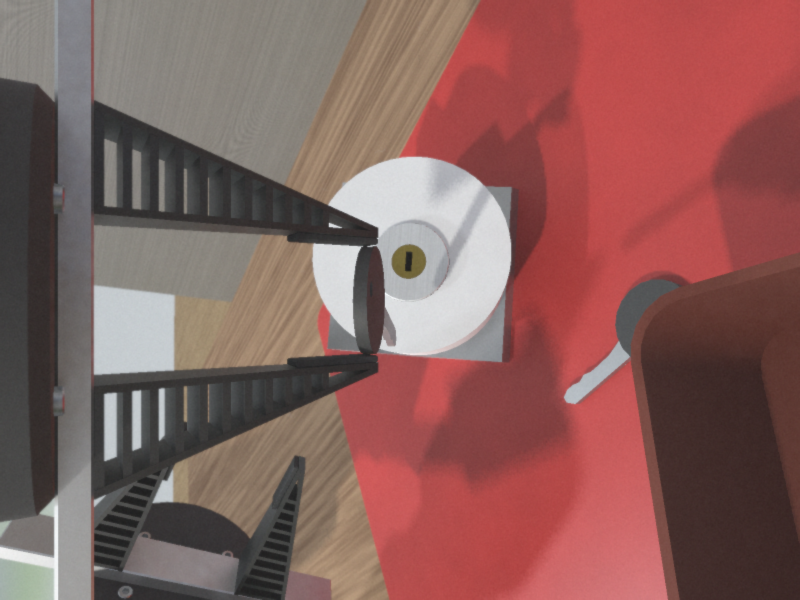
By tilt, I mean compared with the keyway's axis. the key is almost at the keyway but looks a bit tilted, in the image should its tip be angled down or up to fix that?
its tip should be angled up.

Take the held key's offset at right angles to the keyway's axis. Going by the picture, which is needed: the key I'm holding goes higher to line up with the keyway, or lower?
higher

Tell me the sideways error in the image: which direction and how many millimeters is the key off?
Left, 3 mm

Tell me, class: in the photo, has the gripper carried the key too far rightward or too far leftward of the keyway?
It has carried it too far leftward.
